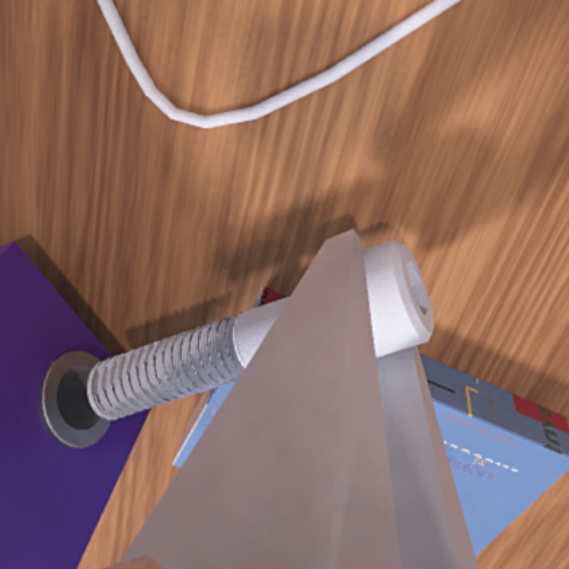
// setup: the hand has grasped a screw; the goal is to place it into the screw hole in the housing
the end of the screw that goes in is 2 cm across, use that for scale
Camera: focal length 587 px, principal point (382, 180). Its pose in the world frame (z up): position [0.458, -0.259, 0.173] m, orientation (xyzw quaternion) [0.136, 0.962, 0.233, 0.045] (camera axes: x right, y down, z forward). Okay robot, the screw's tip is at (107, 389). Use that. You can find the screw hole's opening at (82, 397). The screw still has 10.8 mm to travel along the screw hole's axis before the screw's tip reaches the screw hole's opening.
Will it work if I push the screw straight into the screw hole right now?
Yes. It's lined up and straight, so slide it straight in.
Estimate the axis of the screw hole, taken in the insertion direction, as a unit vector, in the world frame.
[0.99, 0.12, 0.00]
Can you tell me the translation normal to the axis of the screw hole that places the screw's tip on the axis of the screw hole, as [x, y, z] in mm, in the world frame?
[0.0, 0.0, -0.5]
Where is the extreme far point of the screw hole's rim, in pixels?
(104, 390)
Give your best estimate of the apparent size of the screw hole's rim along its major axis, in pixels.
64 px
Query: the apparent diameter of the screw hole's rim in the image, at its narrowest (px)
48 px
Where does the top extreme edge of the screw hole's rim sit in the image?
(75, 366)
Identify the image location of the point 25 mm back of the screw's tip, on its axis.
(171, 368)
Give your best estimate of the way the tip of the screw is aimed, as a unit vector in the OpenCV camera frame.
[-0.92, 0.34, 0.19]
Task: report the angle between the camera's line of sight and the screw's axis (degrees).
50°
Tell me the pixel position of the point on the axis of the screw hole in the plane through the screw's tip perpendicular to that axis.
(108, 388)
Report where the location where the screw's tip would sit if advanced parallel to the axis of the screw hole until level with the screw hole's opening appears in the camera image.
(81, 398)
